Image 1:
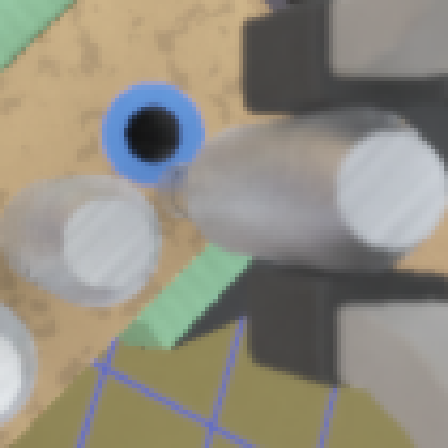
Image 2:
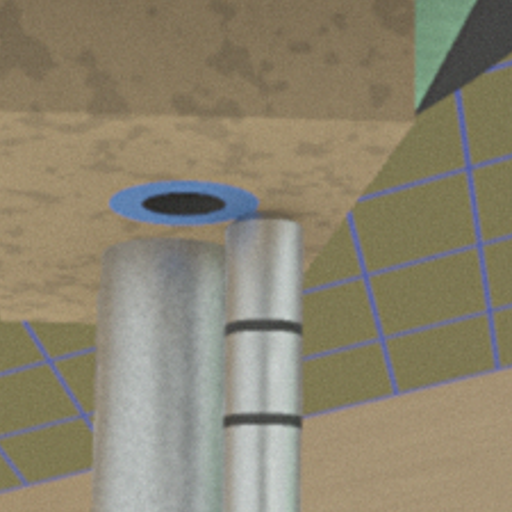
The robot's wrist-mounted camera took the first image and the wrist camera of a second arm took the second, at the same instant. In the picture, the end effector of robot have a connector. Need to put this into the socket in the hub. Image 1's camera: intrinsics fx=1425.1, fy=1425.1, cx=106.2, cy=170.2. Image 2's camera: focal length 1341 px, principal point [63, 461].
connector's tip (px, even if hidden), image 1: [181, 190]
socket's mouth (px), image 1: [153, 134]
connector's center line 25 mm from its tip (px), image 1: [235, 190]
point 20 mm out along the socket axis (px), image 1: [192, 125]
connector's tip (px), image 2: [264, 218]
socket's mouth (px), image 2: [183, 203]
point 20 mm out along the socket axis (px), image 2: [178, 450]
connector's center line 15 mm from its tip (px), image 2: [262, 399]
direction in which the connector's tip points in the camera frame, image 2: [0.02, -0.99, 0.10]
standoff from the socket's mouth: 0.4 mm
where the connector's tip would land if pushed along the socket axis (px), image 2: [264, 214]
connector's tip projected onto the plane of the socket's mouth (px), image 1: [180, 190]
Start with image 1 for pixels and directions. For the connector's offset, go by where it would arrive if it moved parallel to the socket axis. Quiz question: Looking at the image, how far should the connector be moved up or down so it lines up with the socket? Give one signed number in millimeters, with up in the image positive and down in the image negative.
+6.5 mm
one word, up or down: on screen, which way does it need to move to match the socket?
up
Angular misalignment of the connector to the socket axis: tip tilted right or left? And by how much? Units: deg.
0.1° right
